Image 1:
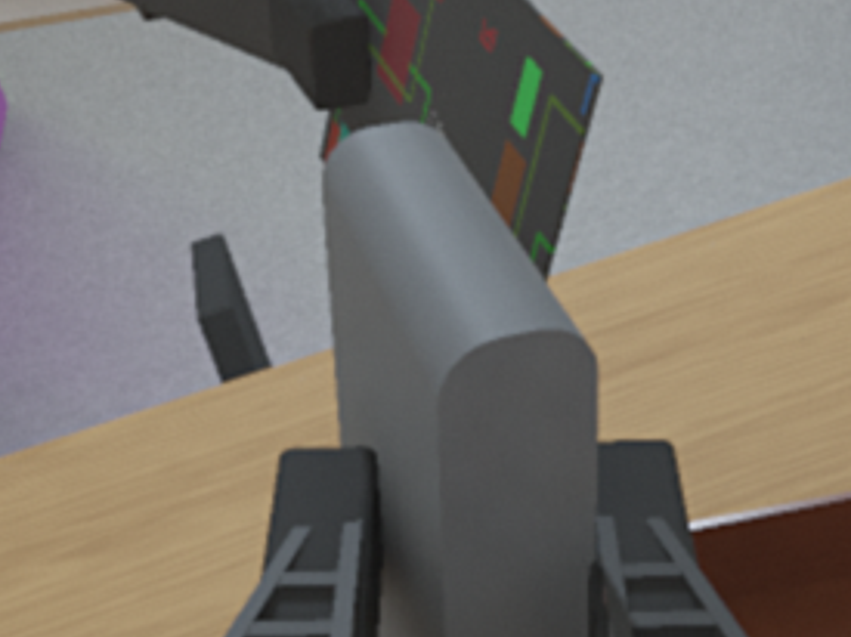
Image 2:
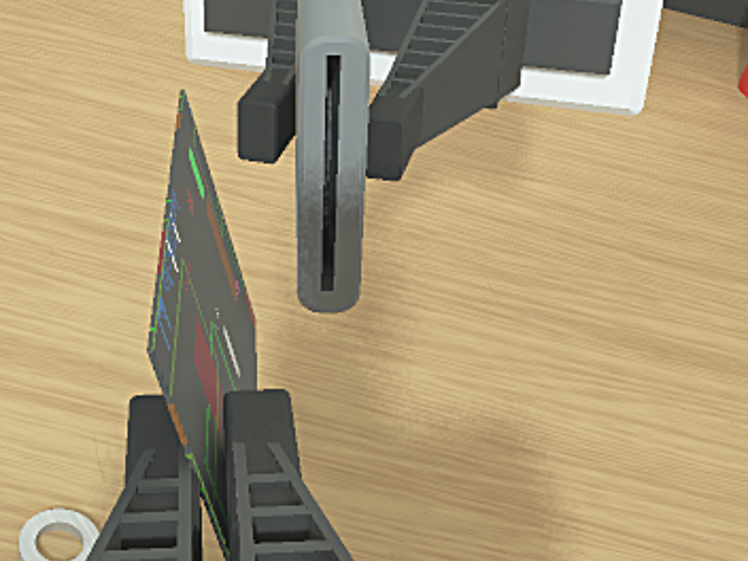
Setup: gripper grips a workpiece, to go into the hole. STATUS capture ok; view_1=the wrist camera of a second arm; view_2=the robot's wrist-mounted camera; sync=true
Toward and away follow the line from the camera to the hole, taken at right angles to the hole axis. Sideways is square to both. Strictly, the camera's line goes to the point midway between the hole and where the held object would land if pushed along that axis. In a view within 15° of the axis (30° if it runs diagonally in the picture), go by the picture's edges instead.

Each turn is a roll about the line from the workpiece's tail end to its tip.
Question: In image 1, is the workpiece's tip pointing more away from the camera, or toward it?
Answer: Toward
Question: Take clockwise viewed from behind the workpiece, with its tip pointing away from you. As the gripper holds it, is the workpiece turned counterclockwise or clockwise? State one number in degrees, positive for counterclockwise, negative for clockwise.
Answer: 13.8
